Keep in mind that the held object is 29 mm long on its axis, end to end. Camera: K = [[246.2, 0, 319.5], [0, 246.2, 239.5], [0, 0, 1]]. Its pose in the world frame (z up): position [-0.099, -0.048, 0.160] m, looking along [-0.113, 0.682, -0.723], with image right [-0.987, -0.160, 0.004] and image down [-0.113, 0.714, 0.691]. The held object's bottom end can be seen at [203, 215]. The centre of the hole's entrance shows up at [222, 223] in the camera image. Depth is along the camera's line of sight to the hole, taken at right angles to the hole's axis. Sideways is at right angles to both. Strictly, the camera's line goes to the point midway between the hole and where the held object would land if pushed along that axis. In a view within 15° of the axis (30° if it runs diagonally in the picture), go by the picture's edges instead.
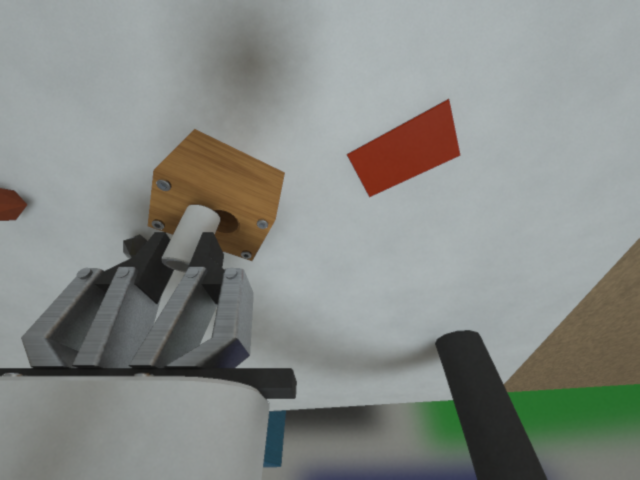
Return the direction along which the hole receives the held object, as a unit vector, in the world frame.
[0.00, 0.00, -1.00]
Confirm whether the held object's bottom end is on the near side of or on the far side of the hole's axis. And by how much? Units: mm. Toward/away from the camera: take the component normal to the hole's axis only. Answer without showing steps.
4.8 mm to the near side
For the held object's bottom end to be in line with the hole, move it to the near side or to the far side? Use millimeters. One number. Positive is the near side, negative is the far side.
-4.8
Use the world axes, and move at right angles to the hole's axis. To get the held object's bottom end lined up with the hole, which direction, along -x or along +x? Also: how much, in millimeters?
7.2 mm -x
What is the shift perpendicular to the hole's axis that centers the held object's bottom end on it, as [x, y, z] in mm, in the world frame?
[-7.2, 8.6, 0.0]
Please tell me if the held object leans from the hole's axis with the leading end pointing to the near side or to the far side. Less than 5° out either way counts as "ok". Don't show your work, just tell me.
Near side
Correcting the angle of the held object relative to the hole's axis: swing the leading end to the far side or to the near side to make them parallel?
Far side
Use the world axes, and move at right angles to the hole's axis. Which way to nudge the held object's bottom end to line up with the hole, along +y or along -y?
+y
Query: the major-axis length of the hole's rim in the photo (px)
32
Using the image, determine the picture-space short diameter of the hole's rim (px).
21
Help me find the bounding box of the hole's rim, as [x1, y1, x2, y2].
[206, 211, 237, 234]
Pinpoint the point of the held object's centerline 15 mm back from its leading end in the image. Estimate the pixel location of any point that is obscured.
[192, 239]
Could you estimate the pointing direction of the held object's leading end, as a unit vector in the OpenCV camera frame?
[0.12, -0.85, 0.51]
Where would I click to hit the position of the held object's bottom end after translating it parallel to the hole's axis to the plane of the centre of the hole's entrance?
[206, 209]
